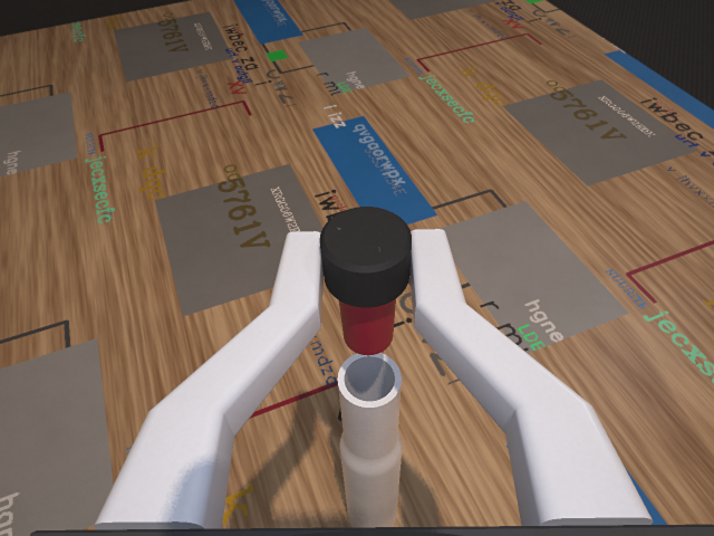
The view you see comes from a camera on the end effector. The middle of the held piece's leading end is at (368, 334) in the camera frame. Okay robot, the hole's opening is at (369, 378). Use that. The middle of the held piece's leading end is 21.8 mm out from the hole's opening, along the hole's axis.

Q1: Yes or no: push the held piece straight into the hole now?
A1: Yes. It's lined up and straight, so push it straight in.

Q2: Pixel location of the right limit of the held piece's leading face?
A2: (393, 333)

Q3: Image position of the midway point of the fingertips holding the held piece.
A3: (366, 246)

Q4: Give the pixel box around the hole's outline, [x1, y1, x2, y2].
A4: [344, 356, 394, 401]

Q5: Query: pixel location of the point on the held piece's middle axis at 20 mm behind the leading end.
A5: (366, 284)

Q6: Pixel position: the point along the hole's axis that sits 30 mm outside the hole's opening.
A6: (368, 315)

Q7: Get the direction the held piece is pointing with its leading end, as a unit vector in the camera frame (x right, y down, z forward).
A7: [0.03, 0.66, 0.75]

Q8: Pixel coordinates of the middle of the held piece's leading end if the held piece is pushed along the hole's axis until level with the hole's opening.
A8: (369, 377)
